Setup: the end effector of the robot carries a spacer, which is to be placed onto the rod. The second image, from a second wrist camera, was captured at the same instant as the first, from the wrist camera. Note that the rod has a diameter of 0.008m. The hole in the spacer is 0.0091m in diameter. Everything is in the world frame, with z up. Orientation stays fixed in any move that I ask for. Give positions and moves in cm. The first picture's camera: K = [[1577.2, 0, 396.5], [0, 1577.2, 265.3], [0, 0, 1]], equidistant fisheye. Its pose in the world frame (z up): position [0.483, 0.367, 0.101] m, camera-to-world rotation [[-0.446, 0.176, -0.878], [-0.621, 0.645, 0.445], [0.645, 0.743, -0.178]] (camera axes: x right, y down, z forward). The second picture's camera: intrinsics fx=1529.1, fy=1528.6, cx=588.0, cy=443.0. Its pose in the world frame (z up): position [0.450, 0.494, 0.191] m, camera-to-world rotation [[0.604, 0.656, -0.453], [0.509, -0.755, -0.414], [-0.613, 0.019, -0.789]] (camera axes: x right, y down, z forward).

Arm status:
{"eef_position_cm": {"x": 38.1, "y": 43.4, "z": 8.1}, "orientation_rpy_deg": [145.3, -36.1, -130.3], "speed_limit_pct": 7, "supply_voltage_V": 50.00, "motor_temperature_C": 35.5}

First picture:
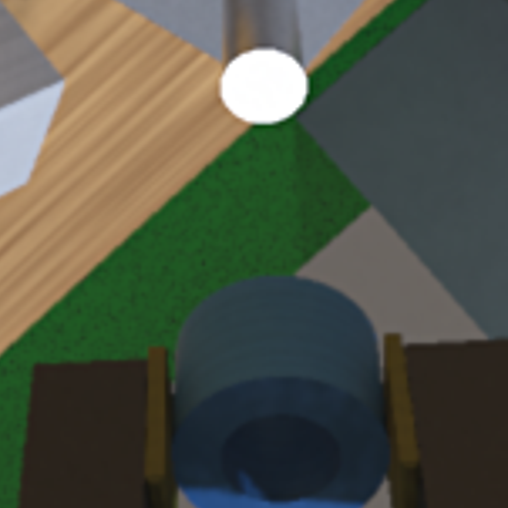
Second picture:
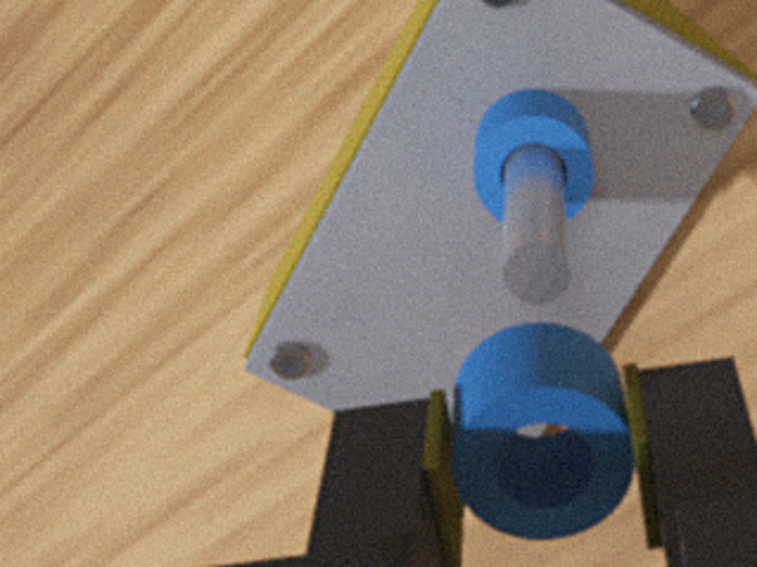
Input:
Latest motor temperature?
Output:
35.5 C
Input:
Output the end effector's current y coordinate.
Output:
43.4
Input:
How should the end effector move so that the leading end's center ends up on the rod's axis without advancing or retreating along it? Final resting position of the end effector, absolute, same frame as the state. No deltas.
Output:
{"x": 38.2, "y": 43.2, "z": 8.0}
